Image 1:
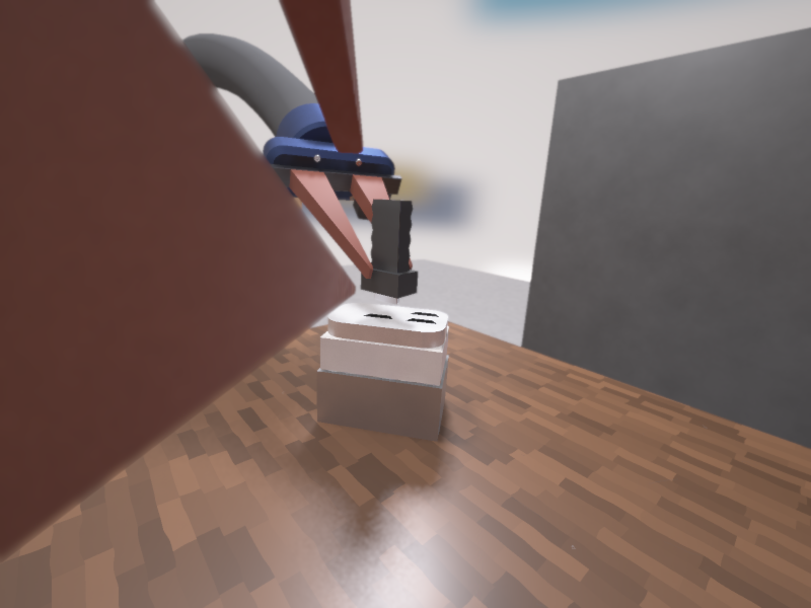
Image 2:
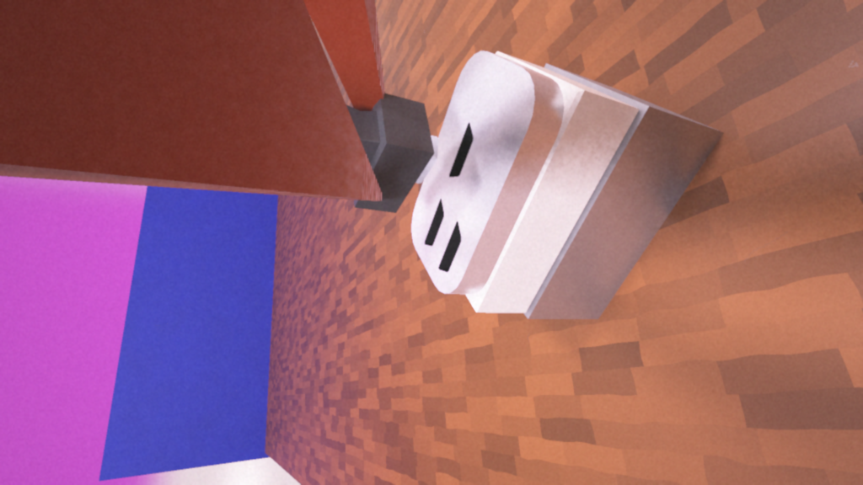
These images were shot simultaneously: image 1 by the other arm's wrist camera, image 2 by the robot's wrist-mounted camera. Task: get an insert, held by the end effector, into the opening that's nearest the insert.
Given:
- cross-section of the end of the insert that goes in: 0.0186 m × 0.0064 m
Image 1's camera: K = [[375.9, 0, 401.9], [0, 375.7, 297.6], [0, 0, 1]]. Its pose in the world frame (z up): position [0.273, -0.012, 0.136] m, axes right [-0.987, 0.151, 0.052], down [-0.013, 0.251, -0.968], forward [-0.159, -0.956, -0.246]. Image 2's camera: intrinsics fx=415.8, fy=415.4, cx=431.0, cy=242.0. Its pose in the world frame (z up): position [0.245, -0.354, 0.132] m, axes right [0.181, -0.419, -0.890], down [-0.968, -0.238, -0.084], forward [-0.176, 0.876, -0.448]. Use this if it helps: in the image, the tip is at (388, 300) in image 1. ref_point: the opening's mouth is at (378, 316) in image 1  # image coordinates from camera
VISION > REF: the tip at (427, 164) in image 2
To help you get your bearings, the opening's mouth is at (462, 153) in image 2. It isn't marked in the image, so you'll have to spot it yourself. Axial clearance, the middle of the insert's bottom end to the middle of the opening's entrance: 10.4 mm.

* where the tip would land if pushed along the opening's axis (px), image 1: (387, 317)
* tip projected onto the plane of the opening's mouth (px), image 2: (456, 169)
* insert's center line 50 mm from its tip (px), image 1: (391, 218)
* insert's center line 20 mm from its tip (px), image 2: (365, 152)
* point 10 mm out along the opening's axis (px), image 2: (434, 147)
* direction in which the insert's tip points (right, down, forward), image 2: [0.89, 0.09, 0.44]
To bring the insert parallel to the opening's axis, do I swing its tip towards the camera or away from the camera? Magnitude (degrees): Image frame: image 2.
away, 1 degree
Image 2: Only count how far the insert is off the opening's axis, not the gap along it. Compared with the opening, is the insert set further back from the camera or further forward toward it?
Further back
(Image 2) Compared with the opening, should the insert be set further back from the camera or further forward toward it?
Further forward
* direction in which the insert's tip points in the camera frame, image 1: [-0.05, 0.96, 0.26]
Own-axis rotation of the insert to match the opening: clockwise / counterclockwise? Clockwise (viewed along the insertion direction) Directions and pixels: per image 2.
counterclockwise
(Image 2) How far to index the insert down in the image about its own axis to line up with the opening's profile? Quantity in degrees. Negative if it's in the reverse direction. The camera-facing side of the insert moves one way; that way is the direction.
-26
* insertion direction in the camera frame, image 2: [0.89, 0.08, 0.45]
